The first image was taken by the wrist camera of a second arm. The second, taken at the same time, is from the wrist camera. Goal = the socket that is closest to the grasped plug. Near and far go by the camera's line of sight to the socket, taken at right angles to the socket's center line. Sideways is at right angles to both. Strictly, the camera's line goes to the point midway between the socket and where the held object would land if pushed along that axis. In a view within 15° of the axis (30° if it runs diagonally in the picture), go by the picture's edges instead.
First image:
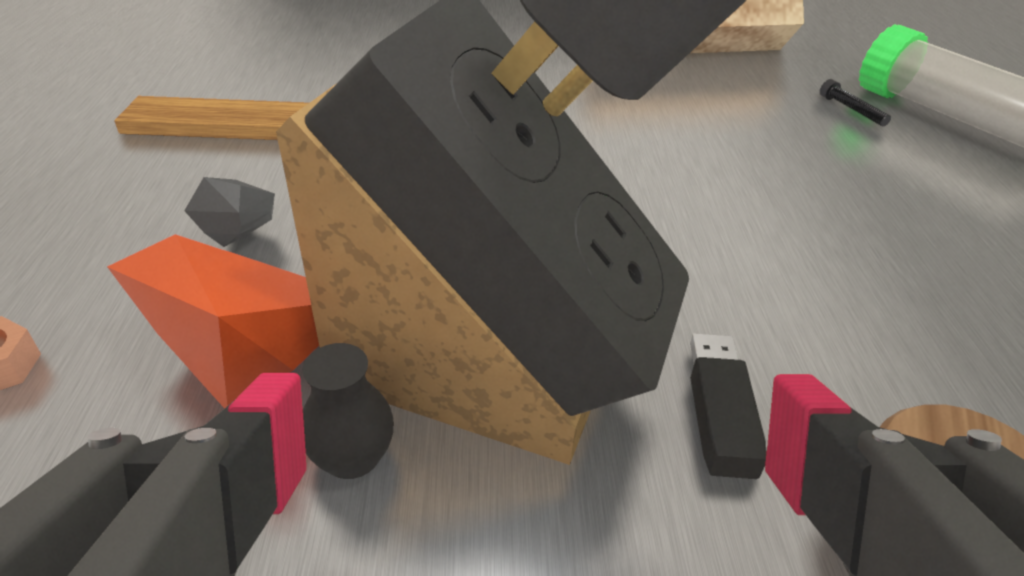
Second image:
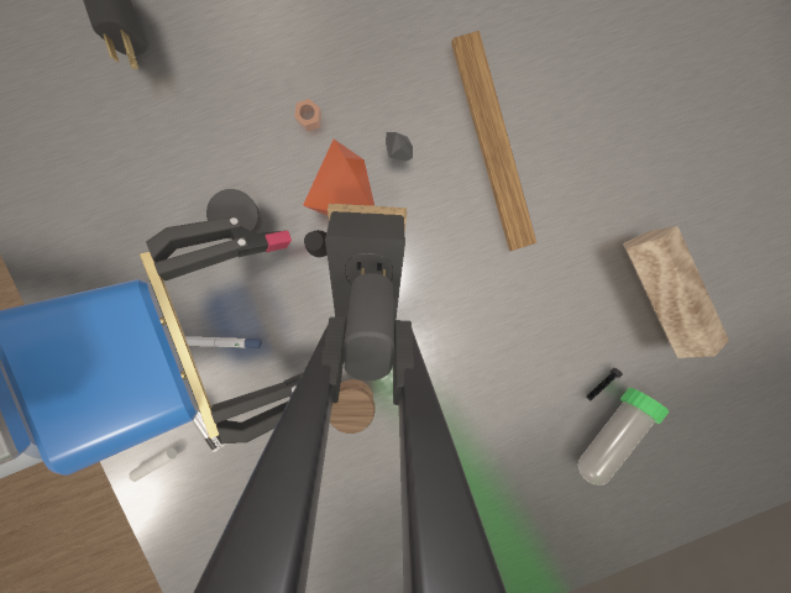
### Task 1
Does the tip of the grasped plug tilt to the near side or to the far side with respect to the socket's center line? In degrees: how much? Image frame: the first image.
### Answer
1 degree to the far side

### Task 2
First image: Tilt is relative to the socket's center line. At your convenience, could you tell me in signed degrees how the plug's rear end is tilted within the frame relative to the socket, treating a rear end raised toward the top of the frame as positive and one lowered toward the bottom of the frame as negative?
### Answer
+9°

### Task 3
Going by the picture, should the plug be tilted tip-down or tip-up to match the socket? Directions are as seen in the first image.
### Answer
tip-up

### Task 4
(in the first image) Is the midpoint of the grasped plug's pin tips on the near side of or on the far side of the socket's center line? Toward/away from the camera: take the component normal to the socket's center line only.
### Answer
far side

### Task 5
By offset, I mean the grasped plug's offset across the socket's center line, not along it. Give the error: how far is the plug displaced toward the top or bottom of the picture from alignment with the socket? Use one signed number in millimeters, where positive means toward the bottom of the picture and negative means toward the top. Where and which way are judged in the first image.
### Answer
-1.4 mm

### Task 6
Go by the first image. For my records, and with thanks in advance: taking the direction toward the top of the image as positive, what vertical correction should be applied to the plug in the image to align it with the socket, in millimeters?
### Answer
-1.4 mm

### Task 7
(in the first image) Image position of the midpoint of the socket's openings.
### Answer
[509, 114]

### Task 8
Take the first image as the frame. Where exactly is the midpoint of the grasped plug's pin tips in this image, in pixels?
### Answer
[530, 89]

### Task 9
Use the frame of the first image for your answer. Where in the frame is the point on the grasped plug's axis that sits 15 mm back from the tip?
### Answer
[574, 41]

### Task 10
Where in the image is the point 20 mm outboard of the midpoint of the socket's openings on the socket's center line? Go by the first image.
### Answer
[576, 64]

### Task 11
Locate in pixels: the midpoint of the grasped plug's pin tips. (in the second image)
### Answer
[373, 279]

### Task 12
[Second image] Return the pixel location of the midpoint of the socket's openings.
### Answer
[369, 272]

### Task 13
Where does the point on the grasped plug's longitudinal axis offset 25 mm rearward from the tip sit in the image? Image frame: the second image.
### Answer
[371, 305]

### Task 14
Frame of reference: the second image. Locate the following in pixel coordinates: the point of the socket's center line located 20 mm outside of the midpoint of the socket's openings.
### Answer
[367, 296]

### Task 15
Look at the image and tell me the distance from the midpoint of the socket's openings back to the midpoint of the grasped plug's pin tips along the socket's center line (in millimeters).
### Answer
6.6

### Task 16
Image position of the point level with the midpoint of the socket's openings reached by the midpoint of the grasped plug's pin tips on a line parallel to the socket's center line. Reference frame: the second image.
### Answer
[373, 271]

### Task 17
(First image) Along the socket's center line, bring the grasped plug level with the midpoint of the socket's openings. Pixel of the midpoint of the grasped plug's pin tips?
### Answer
[510, 105]
